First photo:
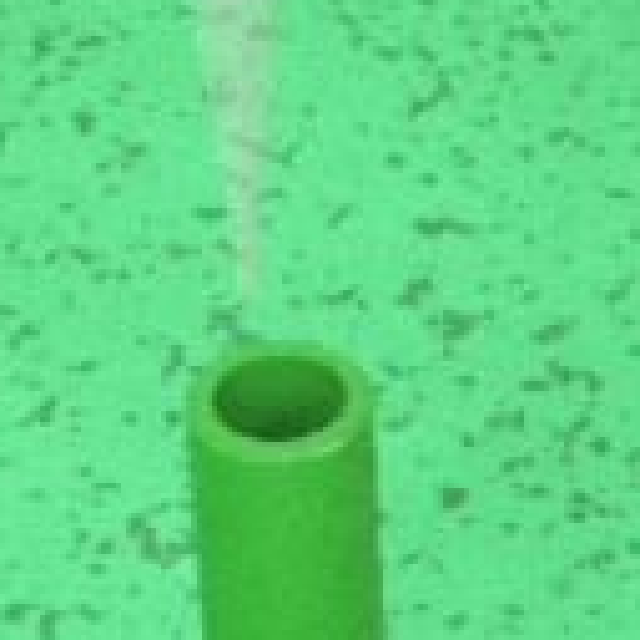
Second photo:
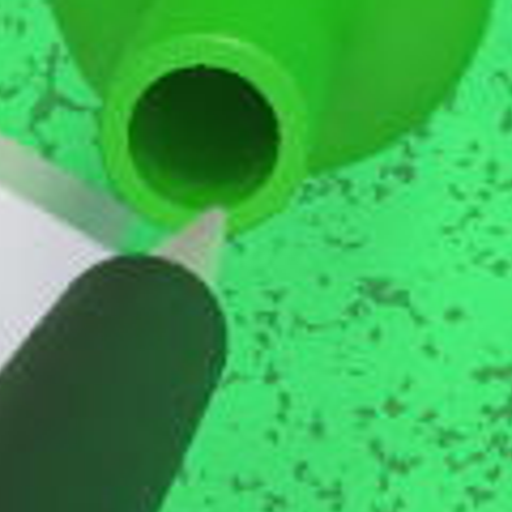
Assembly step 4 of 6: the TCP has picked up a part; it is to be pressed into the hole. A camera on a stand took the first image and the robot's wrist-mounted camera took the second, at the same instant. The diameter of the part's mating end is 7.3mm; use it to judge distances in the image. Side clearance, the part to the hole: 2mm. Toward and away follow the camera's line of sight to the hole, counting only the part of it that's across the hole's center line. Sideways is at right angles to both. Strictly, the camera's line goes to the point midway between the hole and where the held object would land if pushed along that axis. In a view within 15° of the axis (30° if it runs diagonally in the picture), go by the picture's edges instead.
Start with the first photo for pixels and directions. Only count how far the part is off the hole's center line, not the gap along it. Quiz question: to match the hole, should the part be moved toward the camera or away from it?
Toward it
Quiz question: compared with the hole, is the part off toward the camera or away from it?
Away from it
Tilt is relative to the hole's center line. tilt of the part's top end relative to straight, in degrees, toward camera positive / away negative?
+8°
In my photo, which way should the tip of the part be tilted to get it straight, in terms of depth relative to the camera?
Toward the camera
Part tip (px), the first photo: (247, 289)
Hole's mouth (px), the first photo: (279, 397)
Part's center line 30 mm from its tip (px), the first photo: (234, 28)
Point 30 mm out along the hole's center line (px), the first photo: (261, 107)
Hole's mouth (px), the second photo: (203, 138)
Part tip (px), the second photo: (216, 216)
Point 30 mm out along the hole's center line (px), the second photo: (150, 279)
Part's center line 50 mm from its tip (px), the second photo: (108, 391)
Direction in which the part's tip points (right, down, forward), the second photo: [0.00, -0.12, 0.99]
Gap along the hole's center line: 0.95 cm
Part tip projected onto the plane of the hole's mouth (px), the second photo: (230, 175)
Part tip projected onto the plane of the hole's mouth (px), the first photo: (253, 378)
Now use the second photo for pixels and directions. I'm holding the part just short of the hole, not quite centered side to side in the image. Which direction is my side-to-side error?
Rightward.
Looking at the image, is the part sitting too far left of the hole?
No
